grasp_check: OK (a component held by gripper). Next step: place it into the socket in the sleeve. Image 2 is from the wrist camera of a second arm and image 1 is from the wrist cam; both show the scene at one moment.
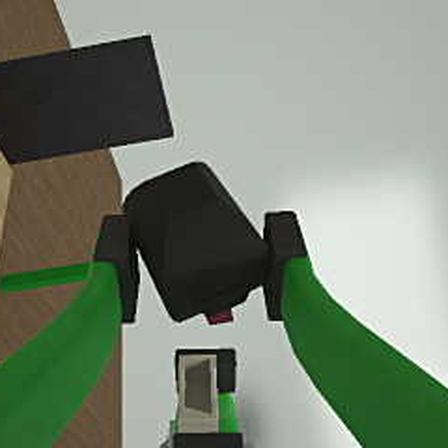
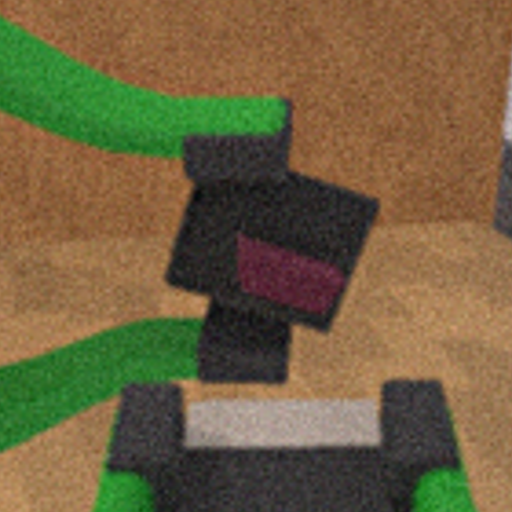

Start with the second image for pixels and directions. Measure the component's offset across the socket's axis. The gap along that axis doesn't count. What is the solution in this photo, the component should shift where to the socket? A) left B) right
A

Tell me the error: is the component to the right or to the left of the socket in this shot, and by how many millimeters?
To the right, 1.3 millimeters

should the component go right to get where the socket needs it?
no

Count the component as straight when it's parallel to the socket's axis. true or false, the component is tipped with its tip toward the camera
true

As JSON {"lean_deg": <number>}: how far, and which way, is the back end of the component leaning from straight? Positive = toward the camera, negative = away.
{"lean_deg": -8.6}

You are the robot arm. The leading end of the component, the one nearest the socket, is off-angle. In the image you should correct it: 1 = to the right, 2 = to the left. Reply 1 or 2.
2

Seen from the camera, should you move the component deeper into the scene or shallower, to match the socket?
Deeper

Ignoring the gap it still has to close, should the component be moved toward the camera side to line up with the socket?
No
